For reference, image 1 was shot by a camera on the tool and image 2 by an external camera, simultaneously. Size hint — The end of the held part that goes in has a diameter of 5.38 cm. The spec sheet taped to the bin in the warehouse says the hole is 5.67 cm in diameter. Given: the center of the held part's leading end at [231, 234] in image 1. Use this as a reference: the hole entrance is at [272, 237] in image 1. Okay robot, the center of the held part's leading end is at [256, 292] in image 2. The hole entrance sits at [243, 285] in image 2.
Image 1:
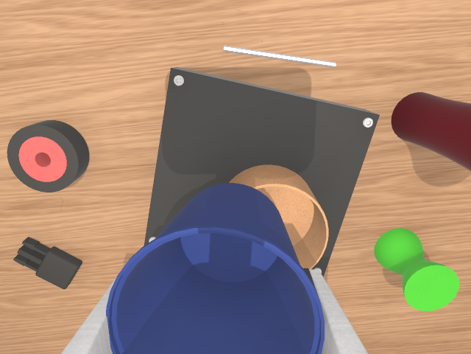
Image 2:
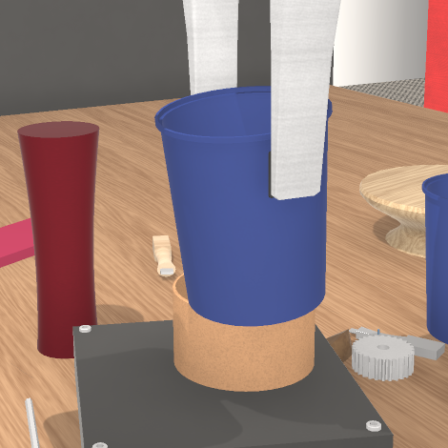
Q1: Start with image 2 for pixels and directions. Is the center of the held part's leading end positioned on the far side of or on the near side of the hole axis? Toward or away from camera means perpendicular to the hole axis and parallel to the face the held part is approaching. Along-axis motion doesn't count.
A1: Near side
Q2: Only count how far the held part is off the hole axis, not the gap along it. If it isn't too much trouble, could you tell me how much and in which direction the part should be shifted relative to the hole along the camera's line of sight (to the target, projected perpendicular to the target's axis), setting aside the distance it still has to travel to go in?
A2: 21 mm away from the camera
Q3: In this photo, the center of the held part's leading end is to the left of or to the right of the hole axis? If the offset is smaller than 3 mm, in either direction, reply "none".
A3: Right
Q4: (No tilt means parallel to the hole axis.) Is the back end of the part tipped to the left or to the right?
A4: left
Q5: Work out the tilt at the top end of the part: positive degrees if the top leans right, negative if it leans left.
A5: -4°
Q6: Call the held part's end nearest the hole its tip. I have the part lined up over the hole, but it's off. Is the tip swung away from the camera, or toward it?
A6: Away from the camera.
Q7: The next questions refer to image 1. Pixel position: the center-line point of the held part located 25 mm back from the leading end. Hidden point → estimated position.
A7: [227, 256]
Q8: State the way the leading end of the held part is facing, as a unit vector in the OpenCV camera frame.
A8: [0.06, -0.22, 0.97]
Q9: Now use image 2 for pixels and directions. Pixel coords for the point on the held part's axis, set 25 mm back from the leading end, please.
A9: [251, 234]
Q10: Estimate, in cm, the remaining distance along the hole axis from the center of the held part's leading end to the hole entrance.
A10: 0.5 cm
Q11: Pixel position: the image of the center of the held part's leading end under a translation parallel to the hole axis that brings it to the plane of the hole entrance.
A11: [256, 304]
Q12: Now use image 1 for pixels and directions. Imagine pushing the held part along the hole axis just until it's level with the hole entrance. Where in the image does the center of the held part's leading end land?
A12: [231, 230]
